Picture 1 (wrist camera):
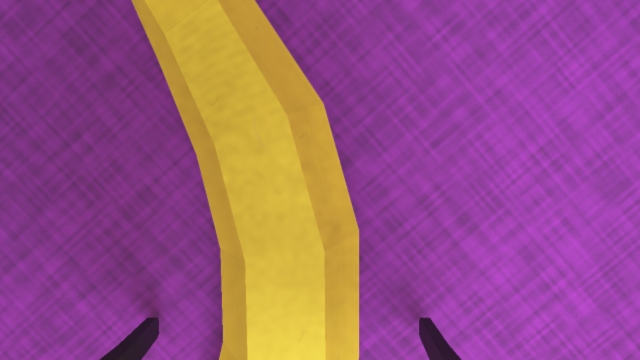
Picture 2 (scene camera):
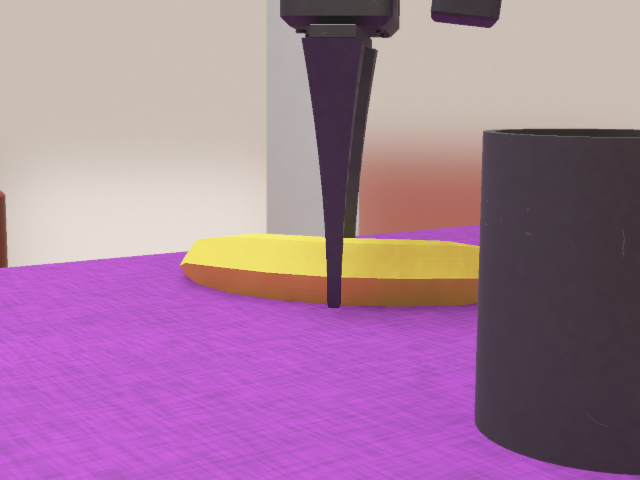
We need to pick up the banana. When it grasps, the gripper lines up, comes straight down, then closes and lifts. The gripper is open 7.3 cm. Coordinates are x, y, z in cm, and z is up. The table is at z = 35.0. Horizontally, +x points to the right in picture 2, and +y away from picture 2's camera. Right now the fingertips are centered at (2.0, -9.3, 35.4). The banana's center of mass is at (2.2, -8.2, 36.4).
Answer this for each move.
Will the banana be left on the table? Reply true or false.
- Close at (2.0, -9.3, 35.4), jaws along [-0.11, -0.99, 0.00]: false
